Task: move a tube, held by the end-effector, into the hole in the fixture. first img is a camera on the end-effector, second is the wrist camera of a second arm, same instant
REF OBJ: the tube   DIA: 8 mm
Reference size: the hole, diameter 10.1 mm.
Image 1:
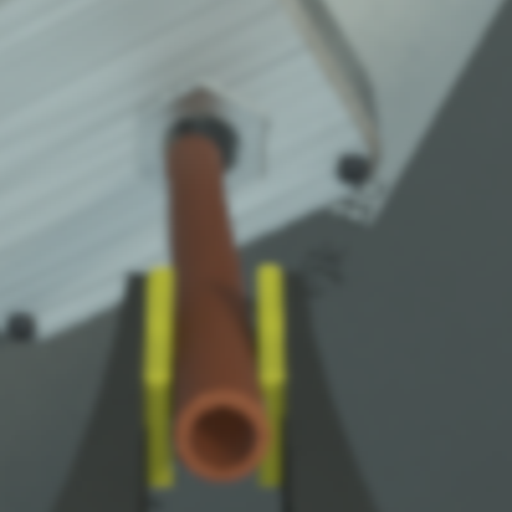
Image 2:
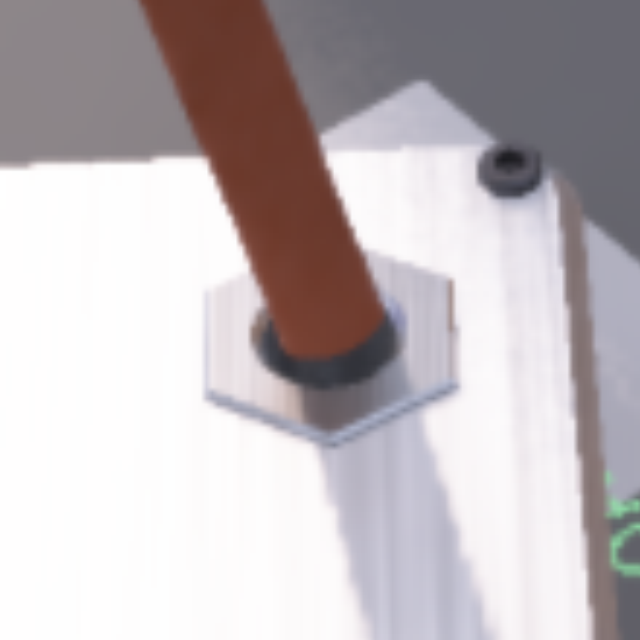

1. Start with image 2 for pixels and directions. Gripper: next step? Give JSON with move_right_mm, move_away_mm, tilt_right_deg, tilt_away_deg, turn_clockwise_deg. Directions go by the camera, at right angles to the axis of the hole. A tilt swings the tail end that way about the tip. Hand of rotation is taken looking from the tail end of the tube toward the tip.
{"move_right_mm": -0.3, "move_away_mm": 1.6, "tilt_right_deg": 14, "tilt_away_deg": -12, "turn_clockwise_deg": 0}
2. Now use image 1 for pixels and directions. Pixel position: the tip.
(193, 163)
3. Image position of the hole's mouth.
(201, 147)
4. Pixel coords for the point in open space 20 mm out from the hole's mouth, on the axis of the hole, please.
(200, 225)
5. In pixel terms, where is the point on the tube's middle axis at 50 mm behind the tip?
(203, 262)
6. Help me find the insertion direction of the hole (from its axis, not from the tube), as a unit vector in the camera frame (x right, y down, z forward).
[0.00, -0.55, 0.84]
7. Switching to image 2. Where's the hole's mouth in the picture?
(329, 331)
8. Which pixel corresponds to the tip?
(332, 324)
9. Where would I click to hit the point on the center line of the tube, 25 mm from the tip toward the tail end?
(218, 41)
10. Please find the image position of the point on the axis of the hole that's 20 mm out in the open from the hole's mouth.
(311, 133)
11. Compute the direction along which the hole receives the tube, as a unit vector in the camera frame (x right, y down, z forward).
[0.02, 0.66, 0.75]
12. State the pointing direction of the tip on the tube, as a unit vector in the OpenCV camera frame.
[0.29, 0.76, 0.58]
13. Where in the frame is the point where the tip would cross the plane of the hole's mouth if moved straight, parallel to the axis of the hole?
(334, 346)
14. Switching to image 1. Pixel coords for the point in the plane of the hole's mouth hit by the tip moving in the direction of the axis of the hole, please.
(193, 154)
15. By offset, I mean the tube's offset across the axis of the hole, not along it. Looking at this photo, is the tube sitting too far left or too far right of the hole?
It's sitting too far left.
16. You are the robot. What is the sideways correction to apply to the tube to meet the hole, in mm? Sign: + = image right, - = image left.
+1.2 mm
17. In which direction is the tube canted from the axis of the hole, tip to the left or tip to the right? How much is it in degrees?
left, 2°
